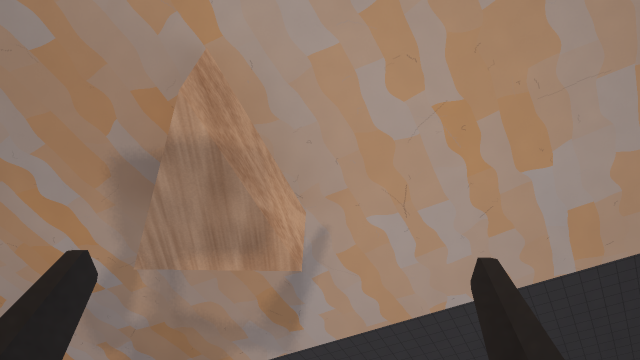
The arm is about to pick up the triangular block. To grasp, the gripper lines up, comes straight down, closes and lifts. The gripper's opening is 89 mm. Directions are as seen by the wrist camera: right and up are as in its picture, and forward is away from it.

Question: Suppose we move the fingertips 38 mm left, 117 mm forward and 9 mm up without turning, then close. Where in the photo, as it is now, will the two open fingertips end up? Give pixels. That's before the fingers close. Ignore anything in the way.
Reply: (137, 200) and (315, 203)

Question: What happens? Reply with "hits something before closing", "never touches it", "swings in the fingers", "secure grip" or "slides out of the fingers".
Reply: secure grip
